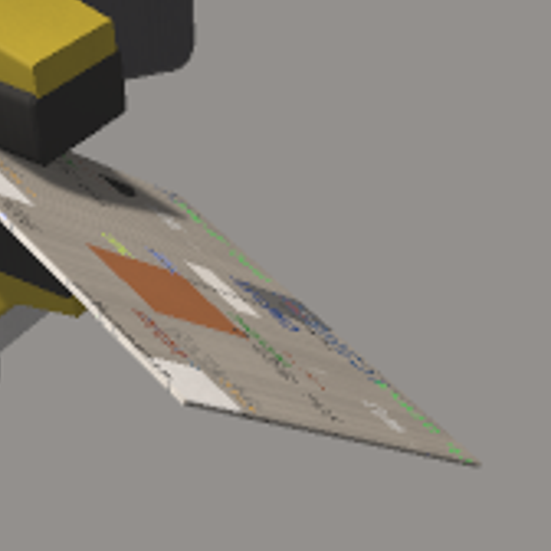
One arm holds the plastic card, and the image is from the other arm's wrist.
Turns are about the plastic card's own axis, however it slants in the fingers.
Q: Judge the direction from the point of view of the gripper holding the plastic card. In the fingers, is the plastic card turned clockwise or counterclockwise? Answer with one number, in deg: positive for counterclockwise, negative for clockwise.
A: 26
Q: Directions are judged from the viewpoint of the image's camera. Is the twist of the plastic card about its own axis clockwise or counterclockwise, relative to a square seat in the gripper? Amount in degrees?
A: 26° clockwise
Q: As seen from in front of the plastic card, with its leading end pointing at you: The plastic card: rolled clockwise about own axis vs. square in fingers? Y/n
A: yes
